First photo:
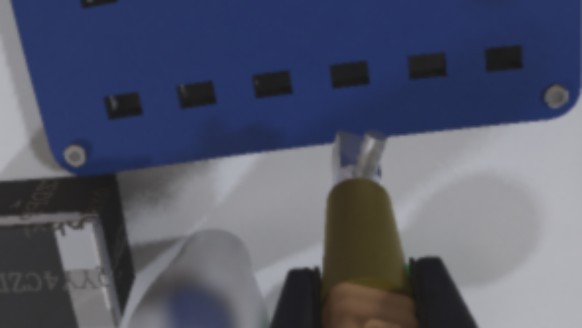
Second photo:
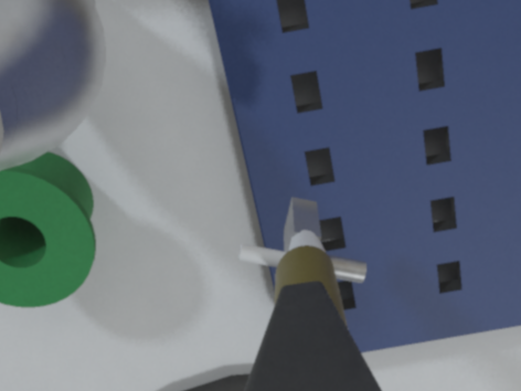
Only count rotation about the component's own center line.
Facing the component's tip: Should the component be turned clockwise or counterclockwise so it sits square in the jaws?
clockwise
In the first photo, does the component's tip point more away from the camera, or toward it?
away
